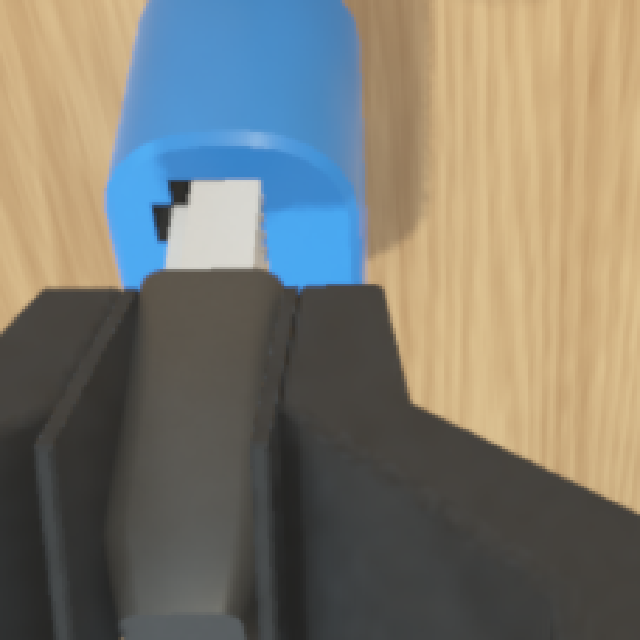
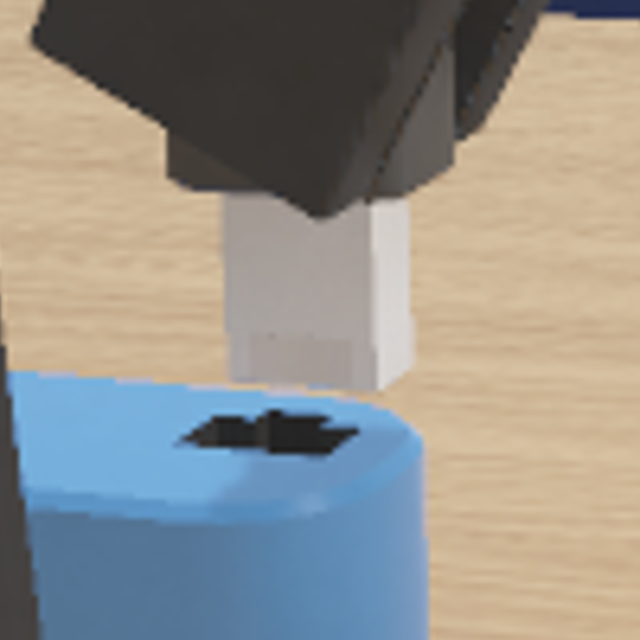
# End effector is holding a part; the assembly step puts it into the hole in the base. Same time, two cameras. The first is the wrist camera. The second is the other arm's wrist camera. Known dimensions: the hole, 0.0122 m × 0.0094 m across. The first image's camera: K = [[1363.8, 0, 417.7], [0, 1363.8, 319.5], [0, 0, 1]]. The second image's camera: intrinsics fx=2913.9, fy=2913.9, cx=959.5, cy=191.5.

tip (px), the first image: x=231, y=222
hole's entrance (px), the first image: x=208, y=222
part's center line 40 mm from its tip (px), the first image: x=197, y=565
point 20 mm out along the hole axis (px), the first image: x=192, y=365
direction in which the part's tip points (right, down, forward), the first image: [-0.02, -0.74, 0.67]
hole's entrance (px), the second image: x=269, y=436
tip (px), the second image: x=321, y=376
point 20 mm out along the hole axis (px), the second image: x=258, y=178
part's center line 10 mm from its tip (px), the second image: x=316, y=244
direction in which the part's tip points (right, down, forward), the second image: [-0.02, 0.97, 0.24]
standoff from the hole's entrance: 6 mm
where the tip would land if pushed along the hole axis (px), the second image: x=324, y=457
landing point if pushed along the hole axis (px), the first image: x=236, y=180
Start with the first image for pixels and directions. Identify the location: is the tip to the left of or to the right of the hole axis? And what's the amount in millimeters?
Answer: right, 2 mm
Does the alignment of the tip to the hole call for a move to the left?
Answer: yes
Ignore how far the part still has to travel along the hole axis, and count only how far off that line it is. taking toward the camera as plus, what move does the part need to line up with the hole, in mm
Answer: -6 mm
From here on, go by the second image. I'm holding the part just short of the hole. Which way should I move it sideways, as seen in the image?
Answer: Left.
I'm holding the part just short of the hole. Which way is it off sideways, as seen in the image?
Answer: Right.
